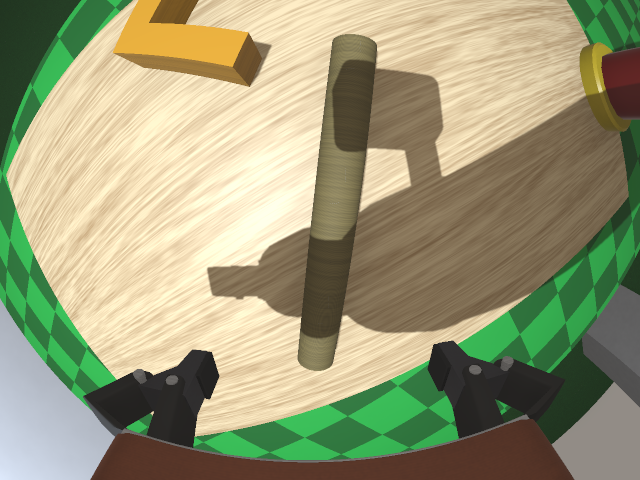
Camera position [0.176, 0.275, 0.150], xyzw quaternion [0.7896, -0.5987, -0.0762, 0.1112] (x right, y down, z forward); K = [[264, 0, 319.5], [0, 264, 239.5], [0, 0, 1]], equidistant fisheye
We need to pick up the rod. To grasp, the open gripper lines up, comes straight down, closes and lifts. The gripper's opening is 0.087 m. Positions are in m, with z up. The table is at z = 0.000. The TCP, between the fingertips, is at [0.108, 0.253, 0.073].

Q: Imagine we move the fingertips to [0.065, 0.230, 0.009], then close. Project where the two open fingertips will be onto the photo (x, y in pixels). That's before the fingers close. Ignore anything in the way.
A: [272, 354] and [397, 348]

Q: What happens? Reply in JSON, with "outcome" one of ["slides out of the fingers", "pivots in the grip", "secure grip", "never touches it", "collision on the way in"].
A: {"outcome": "secure grip"}

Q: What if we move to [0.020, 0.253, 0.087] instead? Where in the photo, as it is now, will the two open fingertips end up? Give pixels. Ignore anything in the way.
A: [207, 470] and [358, 478]

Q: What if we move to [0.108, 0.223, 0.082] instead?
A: [285, 398] and [489, 372]

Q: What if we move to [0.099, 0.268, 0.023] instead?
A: [217, 309] and [368, 307]

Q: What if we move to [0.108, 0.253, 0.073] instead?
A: [215, 363] and [429, 356]

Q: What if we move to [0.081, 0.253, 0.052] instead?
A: [225, 372] and [392, 369]

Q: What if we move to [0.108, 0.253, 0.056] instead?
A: [227, 339] and [416, 333]

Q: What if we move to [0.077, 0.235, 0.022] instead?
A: [265, 351] and [403, 345]

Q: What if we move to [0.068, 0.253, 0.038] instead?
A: [230, 370] and [378, 369]
